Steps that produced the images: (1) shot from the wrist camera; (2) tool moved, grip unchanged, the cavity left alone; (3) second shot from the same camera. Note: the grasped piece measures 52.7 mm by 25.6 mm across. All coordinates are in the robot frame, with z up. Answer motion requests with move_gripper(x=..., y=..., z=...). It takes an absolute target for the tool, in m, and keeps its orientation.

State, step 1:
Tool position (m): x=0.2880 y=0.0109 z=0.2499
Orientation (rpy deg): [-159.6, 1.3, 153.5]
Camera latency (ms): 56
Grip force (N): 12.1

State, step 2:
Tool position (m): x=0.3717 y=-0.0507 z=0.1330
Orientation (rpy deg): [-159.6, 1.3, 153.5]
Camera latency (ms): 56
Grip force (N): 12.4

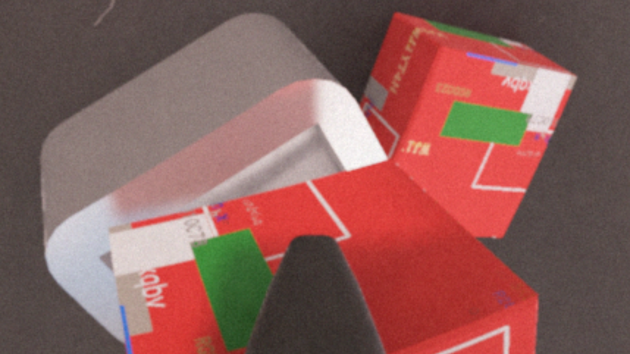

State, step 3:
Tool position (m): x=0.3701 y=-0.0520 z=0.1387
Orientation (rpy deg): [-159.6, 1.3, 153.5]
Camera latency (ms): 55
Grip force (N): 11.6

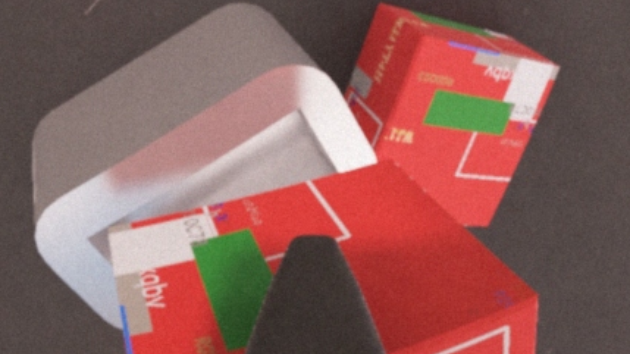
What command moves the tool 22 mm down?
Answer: move_gripper(x=0.3701, y=-0.0520, z=0.1167)

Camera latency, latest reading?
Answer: 55 ms

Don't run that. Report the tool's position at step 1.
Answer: x=0.2880 y=0.0109 z=0.2499

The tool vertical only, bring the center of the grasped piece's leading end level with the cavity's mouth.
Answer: move_gripper(x=0.3701, y=-0.0520, z=0.1149)
